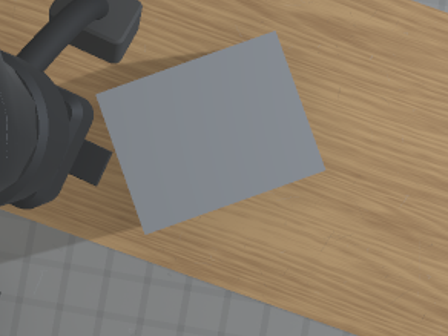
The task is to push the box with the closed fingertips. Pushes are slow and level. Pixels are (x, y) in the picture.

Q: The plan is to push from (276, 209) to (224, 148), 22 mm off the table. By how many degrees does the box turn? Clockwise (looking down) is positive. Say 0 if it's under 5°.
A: 0
